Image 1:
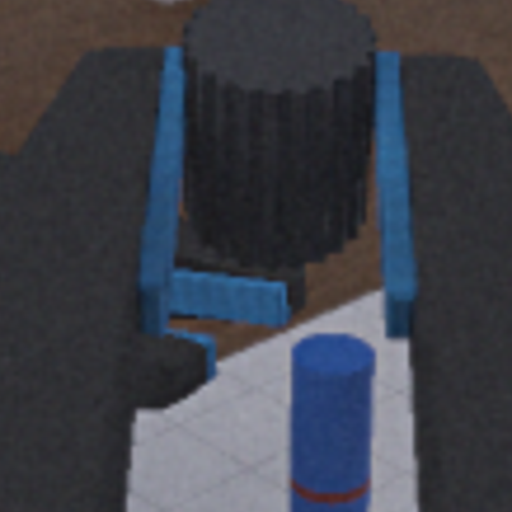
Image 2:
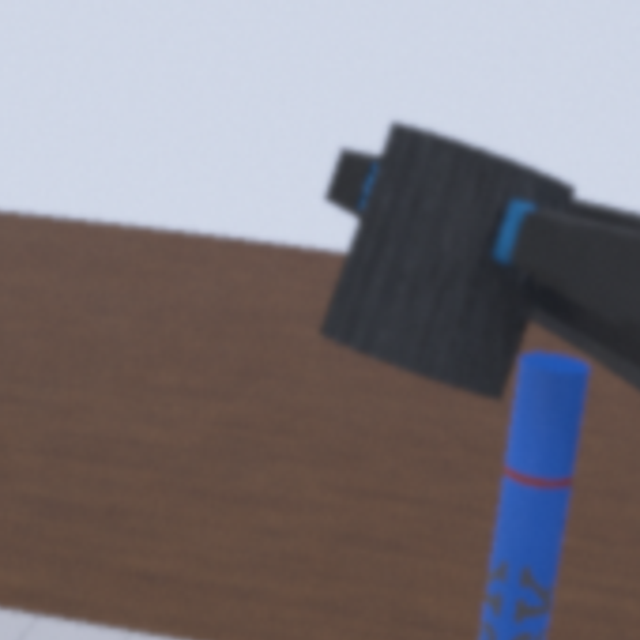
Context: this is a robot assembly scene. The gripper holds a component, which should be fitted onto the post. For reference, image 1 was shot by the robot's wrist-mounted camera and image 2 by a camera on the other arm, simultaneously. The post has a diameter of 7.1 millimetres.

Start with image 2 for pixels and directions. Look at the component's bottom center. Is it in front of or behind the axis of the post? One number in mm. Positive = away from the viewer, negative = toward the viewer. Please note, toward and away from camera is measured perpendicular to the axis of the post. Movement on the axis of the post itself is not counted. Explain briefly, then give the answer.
Image 2: bottom at (410, 366), post at (555, 362)
Image 1: bottom at (275, 208), post at (333, 352)
Let g be the gap along the axis, d the offset away from image 2's camera, and s the offset to the right in image 2
s ≈ -13.8 mm
In image 2 it looks -2.3 mm out along the axis: 0.97 g + 0.25 d + 0.01 s = -2.3
In image 1 it looks -6.0 mm across the axis (right is positive): 0.76 d - 0.65 s = -6.0
Solving: g = 2.8 mm, d = -19.7 mm
Final answer: -19.7

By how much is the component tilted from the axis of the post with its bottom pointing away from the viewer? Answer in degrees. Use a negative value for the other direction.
-12

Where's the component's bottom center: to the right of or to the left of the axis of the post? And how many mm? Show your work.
Bottom at (410, 366), post at (555, 362)
Gap along the axis ≈ 2.8 mm
Pushed straight on, it lands at (407, 394)
Its miss has a component of 142.3 px to the left
Scale that way ≈ 10.31 px/mm
Offset = 142.3 / 10.31 = 13.8 mm
Final answer: 13.8 mm left

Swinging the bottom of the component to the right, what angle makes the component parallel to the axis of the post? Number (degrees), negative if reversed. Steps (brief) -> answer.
Bottom at (410, 366)
20 mm back along its center line: (482, 160)
If it were straight, that would be at (434, 151)
The difference has a component of 47.8 px to the right
At about 11.19 px/mm, that's 47.8 / 11.19 = 4.3 mm
Its back end leans asin(4.3 / 20) = 12° that way, so its bottom points to the left
Final answer: 12
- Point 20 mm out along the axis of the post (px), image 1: (339, 131)
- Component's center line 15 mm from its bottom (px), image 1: (278, 85)
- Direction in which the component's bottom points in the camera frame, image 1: [-0.02, 0.82, 0.57]
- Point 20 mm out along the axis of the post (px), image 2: (580, 170)
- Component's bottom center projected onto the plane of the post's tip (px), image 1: (275, 234)

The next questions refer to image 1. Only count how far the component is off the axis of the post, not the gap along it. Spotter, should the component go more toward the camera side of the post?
Yes
